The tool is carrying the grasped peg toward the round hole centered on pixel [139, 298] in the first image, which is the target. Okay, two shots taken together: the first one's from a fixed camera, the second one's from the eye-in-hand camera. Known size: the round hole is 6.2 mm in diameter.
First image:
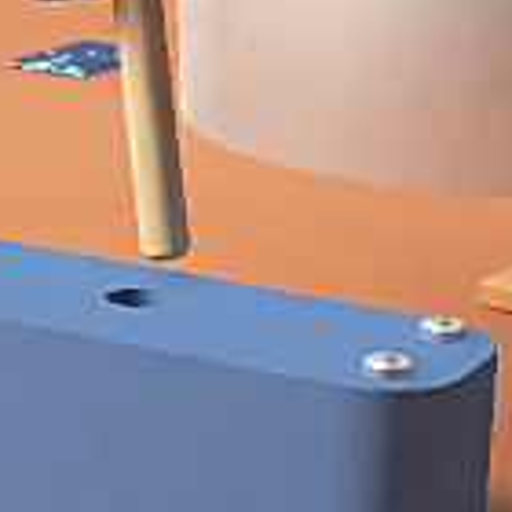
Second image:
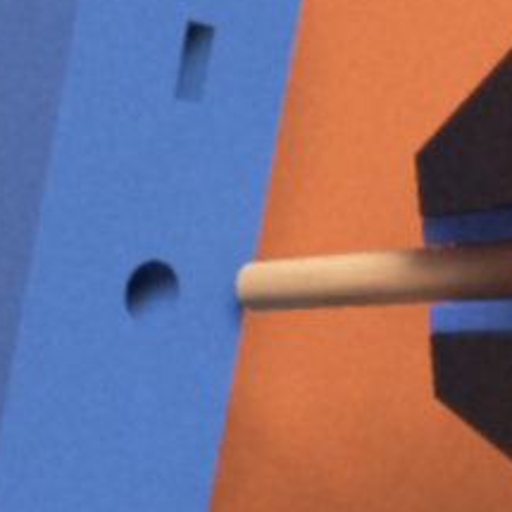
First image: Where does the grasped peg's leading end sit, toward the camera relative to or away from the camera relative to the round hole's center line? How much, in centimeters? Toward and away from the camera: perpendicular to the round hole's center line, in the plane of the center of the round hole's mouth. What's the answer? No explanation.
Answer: Away, 1.00 cm
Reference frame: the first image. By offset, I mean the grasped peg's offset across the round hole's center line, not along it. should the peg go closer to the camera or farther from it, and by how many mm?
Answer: closer to the camera, 10.0 mm
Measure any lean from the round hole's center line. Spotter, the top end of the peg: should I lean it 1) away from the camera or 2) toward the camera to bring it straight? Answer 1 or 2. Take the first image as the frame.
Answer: 2
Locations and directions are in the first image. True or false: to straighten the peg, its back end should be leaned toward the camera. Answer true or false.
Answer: true
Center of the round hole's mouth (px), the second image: (152, 293)
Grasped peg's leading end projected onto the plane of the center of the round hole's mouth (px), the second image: (241, 285)
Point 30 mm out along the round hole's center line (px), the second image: (386, 347)
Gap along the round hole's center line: 0.14 cm
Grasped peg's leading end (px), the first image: (167, 257)
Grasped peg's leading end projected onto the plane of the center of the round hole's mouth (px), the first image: (166, 271)
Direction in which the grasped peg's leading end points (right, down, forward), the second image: [-0.51, 0.08, 0.86]
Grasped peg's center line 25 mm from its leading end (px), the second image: (456, 273)
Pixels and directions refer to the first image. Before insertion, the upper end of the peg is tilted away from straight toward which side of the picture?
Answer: Left
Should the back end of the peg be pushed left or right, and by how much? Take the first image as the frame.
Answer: Right, 9.3°
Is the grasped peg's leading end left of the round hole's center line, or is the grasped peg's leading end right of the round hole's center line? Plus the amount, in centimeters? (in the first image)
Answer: Right, 0.24 cm
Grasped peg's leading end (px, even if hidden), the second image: (250, 287)
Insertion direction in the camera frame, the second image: [-0.49, -0.10, 0.87]
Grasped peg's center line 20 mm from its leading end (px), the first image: (143, 47)
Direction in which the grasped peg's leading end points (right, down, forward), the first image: [0.12, 0.99, 0.07]
